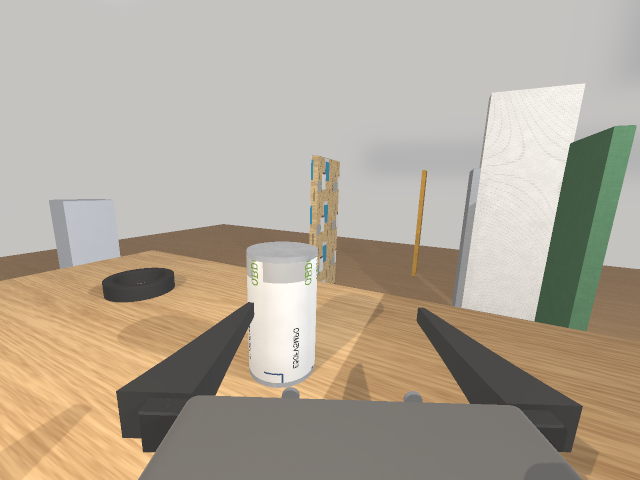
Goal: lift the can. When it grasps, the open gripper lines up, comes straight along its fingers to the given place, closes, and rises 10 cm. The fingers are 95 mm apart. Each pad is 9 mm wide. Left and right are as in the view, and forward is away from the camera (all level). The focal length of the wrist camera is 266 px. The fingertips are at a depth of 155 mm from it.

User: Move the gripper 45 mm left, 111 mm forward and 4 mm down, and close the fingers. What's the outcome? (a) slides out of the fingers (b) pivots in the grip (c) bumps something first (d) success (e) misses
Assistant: d
